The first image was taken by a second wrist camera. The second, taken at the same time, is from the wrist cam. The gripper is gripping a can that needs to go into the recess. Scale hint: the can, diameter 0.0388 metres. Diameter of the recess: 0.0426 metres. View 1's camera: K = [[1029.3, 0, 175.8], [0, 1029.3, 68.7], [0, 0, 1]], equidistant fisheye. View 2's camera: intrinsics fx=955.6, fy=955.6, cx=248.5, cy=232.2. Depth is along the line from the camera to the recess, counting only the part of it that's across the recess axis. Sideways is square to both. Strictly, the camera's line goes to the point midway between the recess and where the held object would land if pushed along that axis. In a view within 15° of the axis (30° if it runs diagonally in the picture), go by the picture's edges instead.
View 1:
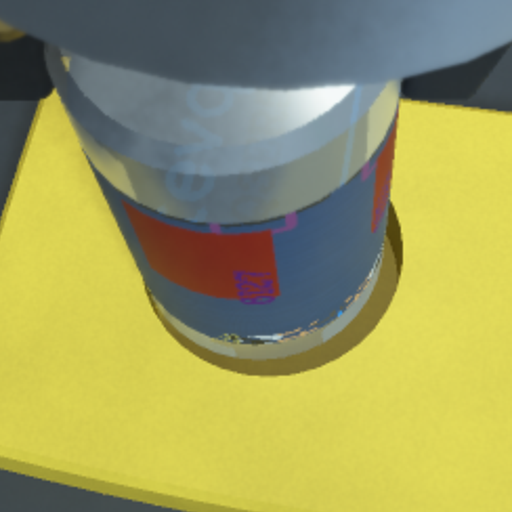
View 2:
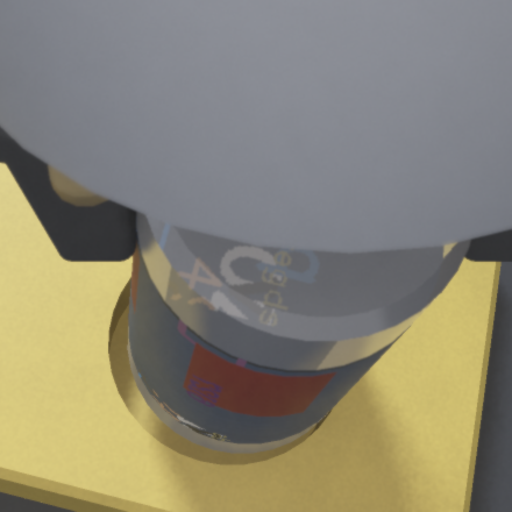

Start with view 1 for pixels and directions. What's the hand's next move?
Move the can 1 mm right. Then guide it straight in.
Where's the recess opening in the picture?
(271, 249)
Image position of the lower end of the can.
(262, 247)
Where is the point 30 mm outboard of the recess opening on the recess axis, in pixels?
(258, 165)
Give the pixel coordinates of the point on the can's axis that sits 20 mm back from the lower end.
(253, 195)
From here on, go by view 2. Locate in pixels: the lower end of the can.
(238, 344)
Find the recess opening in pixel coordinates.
(230, 342)
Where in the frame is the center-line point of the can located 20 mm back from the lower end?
(254, 307)
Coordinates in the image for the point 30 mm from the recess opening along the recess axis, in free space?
(254, 284)
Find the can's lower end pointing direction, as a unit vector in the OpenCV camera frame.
[-0.14, 0.39, 0.91]
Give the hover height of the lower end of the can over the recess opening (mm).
0
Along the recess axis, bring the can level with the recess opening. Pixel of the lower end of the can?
(238, 344)
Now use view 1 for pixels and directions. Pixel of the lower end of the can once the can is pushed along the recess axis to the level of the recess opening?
(262, 248)
